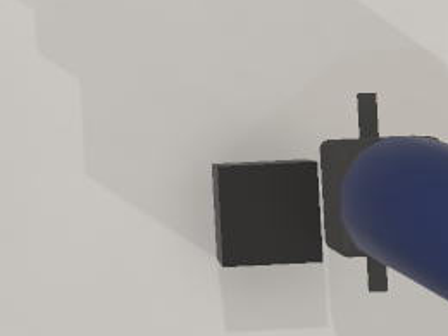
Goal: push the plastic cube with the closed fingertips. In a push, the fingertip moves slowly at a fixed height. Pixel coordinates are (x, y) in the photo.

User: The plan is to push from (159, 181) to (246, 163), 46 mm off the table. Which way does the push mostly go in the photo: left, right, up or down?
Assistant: right

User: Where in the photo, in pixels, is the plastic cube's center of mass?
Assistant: (265, 211)

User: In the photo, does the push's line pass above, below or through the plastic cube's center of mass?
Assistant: Above it

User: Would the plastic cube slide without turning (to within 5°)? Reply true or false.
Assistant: false
